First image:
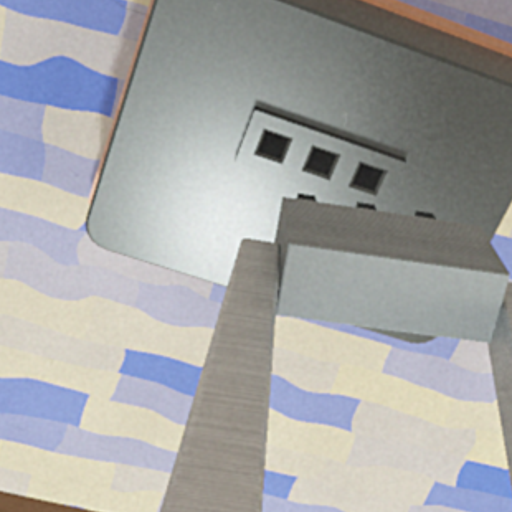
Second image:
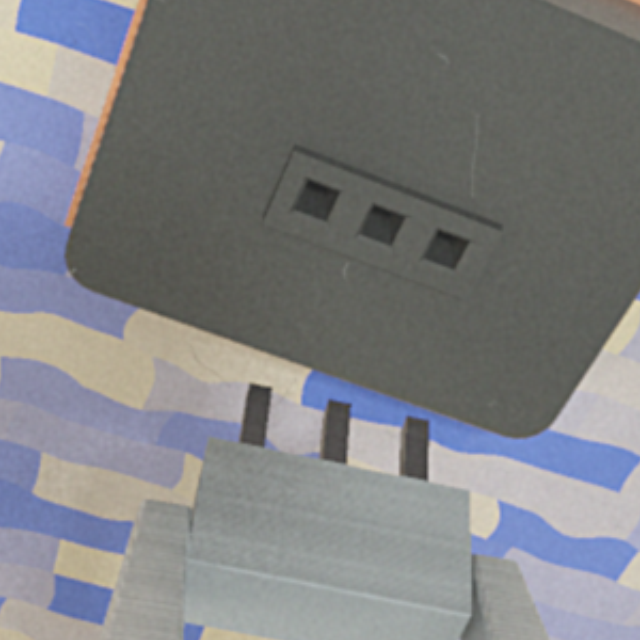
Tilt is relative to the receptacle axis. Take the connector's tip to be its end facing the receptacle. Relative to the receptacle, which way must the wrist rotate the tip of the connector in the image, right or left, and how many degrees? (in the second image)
Left, 4 degrees
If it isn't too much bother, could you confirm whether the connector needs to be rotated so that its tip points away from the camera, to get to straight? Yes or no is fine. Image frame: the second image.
Yes
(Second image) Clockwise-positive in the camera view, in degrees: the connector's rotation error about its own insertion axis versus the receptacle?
-10°
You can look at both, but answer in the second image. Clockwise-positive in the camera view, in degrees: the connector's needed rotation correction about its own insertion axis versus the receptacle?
10°
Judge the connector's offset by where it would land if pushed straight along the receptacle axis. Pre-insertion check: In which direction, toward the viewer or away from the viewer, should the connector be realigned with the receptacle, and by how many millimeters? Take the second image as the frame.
Toward the viewer, 8.2 mm
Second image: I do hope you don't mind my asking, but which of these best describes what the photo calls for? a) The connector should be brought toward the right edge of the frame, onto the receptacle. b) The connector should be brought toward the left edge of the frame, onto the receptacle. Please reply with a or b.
a
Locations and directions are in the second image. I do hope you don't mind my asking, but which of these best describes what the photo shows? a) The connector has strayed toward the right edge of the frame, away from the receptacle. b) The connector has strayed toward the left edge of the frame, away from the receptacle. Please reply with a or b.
b
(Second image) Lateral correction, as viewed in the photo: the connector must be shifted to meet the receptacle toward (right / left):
Right
